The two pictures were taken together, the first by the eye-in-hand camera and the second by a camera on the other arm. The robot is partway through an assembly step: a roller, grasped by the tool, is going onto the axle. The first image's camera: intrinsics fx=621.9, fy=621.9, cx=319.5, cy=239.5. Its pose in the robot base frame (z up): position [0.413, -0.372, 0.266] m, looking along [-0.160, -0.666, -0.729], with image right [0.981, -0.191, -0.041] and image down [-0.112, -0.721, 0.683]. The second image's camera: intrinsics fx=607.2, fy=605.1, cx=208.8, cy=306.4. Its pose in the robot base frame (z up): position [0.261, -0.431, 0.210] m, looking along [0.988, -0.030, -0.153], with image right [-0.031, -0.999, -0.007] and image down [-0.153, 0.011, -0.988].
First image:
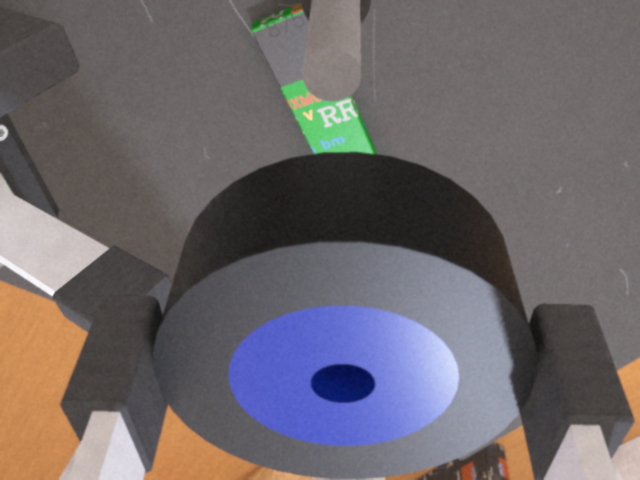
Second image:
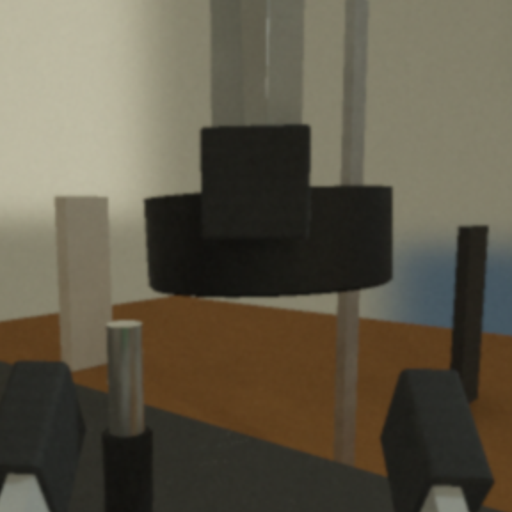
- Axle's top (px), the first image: (331, 75)
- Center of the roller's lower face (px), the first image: (343, 285)
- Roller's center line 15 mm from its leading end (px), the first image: (343, 356)
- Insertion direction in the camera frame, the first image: [0.04, -0.68, 0.73]
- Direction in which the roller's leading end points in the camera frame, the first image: [0.03, -0.65, 0.76]
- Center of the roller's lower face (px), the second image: (268, 282)
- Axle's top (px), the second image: (124, 323)
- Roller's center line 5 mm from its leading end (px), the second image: (267, 261)
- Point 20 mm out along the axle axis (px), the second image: (121, 239)
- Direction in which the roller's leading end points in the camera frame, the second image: [0.04, 0.99, 0.14]
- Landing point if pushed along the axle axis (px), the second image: (268, 325)
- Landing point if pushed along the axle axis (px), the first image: (344, 245)
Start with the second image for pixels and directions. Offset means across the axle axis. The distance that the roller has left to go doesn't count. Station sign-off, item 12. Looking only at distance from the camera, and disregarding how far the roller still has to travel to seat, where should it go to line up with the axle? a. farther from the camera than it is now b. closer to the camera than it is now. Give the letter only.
a
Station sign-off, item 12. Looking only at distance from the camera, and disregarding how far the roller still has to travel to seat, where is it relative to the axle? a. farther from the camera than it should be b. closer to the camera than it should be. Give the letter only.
b
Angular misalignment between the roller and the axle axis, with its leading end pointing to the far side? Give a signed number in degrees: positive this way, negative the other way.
-1
